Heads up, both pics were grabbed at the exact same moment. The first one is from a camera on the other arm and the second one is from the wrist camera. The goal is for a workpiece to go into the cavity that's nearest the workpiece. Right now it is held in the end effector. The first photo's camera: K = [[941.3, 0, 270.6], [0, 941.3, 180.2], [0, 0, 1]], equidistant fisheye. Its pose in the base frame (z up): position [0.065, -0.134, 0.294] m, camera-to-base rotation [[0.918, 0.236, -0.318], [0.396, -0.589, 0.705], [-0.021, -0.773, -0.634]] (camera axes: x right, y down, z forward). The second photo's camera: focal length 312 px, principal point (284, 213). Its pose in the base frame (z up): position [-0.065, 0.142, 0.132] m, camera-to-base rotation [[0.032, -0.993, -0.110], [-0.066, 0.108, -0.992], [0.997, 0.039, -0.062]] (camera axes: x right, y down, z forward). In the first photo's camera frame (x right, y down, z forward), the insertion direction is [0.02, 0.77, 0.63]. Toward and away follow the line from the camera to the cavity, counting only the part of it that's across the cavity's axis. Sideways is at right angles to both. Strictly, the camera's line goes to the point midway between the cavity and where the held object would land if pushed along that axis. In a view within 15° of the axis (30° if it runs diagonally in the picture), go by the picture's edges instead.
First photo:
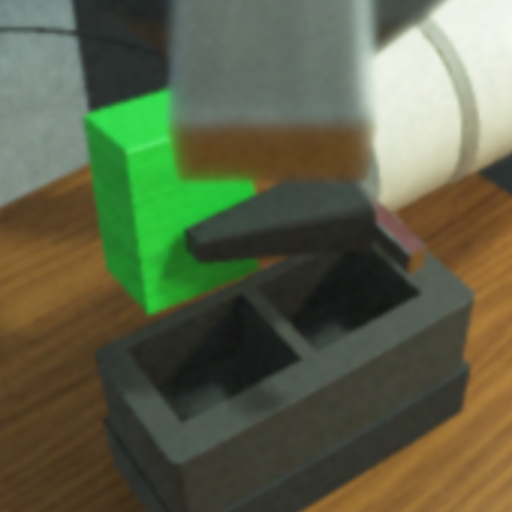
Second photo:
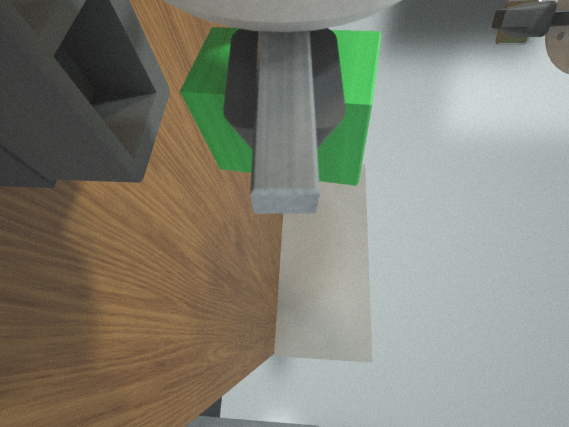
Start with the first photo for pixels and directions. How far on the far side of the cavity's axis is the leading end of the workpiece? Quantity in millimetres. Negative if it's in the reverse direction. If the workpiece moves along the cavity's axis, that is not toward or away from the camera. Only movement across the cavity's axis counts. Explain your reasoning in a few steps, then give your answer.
The first photo: leading end at (181, 271), cavity at (213, 354)
The second photo: leading end at (214, 104), cavity at (118, 79)
Let g be the gap along the axis, d the offset away from the first photo's camera, and s the offset to the right in the first photo
s ≈ -6.8 mm
In the first photo it looks 25.3 mm out along the axis: 0.65 g + 0.76 d + 0.01 s = 25.3
In the second photo it looks 28.0 mm out along the axis: 0.86 g - 0.49 d - 0.13 s = 28.0
Solving: g = 34.0 mm, d = 4.3 mm
So: 4.3

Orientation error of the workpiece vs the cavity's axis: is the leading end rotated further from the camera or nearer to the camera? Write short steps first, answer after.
Leading end at (181, 271)
50 mm back along its center line: (165, 117)
If it were straight, that would be at (165, 134)
The difference has a component of 19.1 px further from the camera
At about 2.2 px/mm, that's 19.1 / 2.2 = 8.7 mm
Its rear end leans asin(8.7 / 50) = 10° that way, so its leading end points nearer to the camera
So: nearer
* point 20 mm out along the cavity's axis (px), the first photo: (208, 312)
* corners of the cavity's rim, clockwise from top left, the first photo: (125, 348), (241, 292), (302, 359), (181, 423)
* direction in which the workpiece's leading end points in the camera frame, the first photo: [0.04, 0.87, 0.49]
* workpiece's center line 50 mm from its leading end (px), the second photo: (364, 116)
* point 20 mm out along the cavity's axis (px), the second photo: (174, 79)
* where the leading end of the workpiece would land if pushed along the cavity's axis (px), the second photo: (118, 103)
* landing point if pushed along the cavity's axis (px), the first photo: (190, 346)

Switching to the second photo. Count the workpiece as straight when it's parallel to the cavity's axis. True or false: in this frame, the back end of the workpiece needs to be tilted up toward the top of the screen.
True

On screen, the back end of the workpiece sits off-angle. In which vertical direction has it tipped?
Down
